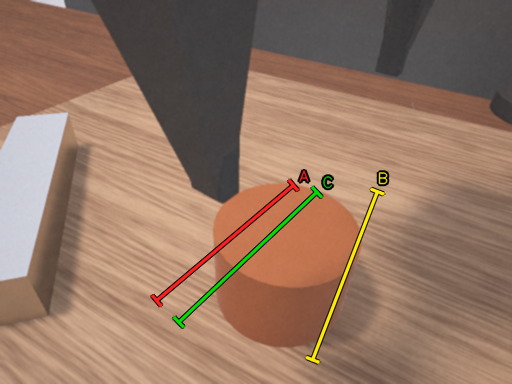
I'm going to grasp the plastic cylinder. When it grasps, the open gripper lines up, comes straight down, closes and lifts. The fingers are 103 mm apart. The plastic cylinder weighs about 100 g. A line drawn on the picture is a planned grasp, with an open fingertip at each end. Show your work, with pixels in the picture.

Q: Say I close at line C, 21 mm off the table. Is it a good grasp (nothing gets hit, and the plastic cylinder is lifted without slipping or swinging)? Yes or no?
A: Open fingertips: (178, 322) and (316, 192)
Way in: clear.
The fingers overlap it by 19 mm from their tips.
Width at the pads: 57 mm
Once gripped, the pads press on it about 20° from head-on.
Weight: about 100 g
Center of mass: (282, 259), 12 mm horizontally from the middle of where it's gripped
The pads can hold that.
Answer: Yes
